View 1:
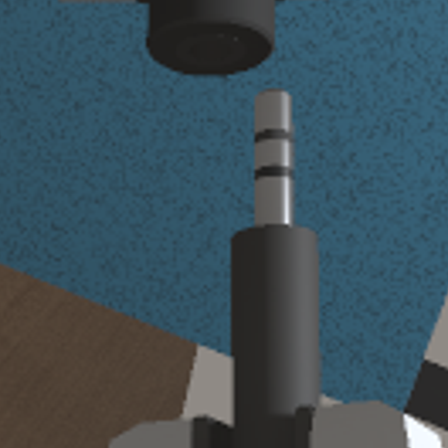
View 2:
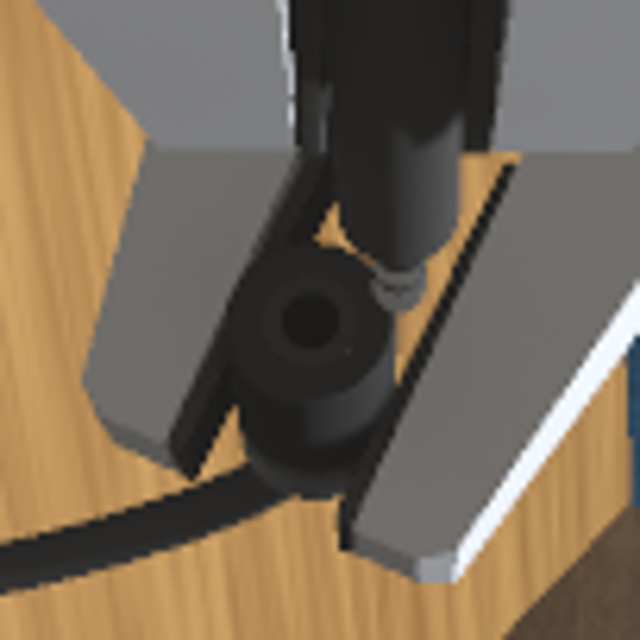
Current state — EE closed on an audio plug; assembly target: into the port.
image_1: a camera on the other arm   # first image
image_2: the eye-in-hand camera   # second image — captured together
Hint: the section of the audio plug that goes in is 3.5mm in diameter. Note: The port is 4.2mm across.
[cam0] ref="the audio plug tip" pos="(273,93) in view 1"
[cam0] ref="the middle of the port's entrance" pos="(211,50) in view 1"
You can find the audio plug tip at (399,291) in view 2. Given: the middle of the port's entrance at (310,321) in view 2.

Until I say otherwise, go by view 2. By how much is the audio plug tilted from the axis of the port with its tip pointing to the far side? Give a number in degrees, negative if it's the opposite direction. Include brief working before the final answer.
If it were straight, the audio plug would be seen about 22° from end-on
It's seen about 21° from end-on
Its rear end leans 22 - 21 = 1° to the near side, so its tip points to the far side
So: 1
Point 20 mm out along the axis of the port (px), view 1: (212,249)
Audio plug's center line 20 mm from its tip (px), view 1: (275,302)
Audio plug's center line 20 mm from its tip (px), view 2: (397,169)
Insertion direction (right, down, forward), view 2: [0.04, 0.24, 0.97]
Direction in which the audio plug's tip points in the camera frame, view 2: [0.06, 0.23, 0.97]
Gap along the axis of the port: 5.8 mm
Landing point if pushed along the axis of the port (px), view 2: (399,323)
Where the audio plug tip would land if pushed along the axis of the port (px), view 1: (272,37)

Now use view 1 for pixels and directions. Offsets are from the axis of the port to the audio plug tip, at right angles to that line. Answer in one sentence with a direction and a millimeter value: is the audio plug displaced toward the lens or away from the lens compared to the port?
It is displaced 2.4 mm toward the lens.
